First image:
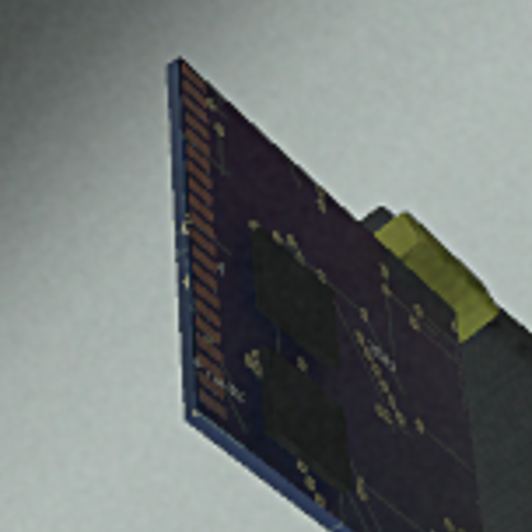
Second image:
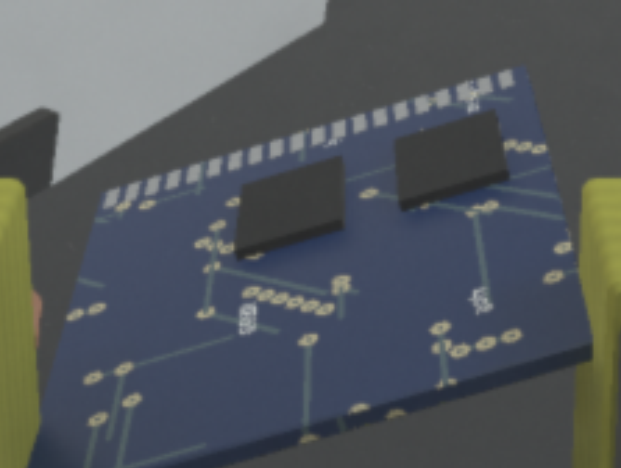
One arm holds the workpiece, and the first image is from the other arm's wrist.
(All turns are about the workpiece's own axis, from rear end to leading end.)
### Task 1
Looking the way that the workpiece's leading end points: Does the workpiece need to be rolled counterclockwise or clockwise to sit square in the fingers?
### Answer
Clockwise
